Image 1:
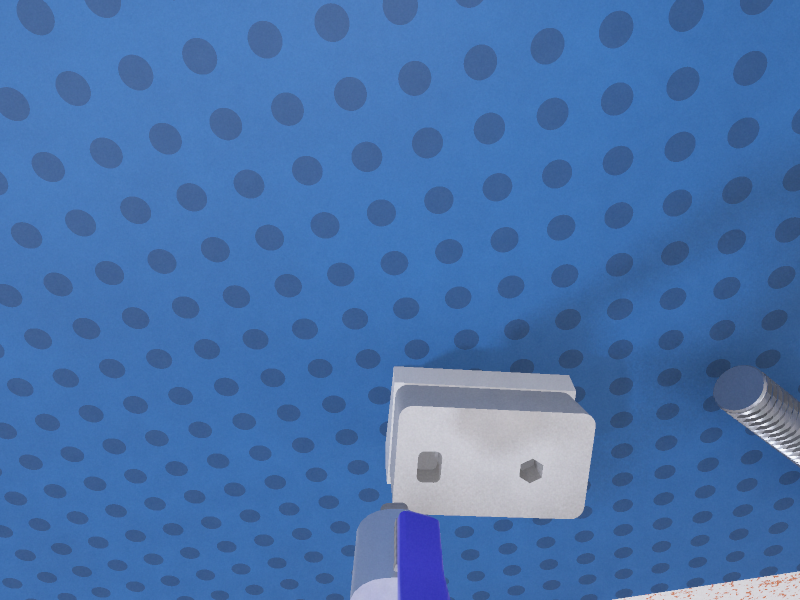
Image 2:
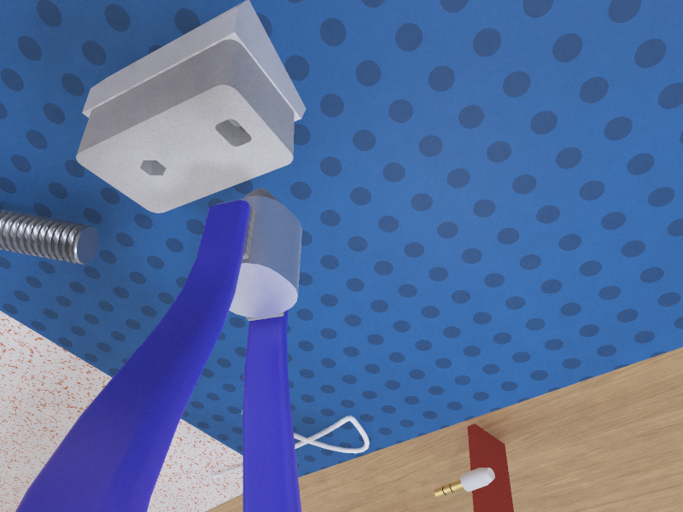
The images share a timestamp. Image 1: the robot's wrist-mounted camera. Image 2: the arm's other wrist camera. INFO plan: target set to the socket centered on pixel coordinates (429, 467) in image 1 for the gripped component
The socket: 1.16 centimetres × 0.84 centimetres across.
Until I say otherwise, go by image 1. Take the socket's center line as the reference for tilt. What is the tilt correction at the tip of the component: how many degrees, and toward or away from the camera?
8° away from the camera
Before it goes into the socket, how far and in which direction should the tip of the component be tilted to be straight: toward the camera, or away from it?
8° away from the camera
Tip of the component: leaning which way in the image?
Right
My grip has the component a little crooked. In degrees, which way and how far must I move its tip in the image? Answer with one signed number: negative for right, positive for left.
5°
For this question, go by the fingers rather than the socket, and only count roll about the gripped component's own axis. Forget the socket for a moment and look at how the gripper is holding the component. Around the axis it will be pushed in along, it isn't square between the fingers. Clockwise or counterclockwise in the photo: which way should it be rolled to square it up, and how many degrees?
clockwise, 21 degrees
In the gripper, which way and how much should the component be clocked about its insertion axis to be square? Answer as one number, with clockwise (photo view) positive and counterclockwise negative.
21°
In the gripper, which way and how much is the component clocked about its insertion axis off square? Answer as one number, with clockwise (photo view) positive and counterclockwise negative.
-21°
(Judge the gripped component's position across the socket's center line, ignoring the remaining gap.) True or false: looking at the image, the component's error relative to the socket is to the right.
False
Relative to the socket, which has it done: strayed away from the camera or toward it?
toward
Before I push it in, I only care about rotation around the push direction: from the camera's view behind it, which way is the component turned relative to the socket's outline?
Counterclockwise
